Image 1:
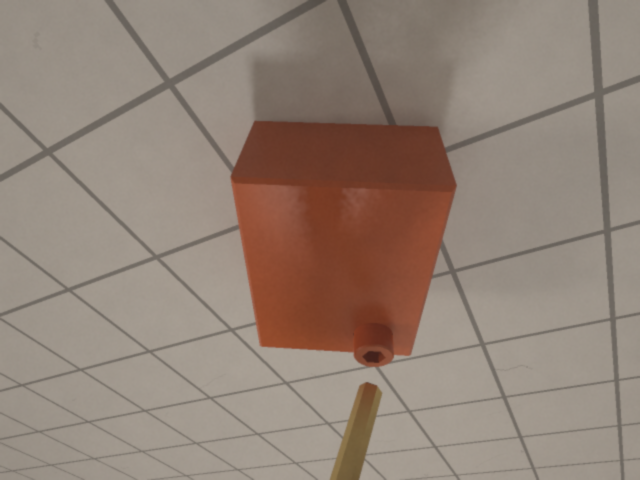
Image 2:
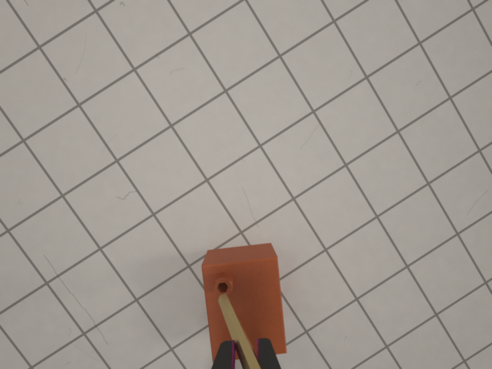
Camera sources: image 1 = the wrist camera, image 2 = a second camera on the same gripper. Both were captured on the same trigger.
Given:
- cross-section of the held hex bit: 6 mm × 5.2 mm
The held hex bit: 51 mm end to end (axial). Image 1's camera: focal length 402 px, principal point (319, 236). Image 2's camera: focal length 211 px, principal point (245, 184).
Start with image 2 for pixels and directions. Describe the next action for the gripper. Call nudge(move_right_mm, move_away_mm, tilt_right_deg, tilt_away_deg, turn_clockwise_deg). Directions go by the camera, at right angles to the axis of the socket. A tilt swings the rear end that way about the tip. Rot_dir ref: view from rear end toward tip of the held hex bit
nudge(-1.2, -0.7, -16, 6, 0)
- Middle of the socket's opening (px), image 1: (373, 357)
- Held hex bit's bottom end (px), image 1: (371, 387)
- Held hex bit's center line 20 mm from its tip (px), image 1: (347, 469)
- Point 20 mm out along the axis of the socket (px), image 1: (376, 432)
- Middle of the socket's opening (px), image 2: (222, 287)
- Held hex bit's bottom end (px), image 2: (223, 298)
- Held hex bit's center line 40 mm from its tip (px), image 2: (248, 357)
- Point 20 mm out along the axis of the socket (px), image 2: (219, 310)
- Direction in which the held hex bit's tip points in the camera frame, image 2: [-0.31, 0.01, 0.95]
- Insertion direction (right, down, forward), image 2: [-0.03, -0.05, 1.00]
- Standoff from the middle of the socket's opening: 9.4 mm
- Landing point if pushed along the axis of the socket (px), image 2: (224, 289)
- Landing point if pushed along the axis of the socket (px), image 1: (370, 354)
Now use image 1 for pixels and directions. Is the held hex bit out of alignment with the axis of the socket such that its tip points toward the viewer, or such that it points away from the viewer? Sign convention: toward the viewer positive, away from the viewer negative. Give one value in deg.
0
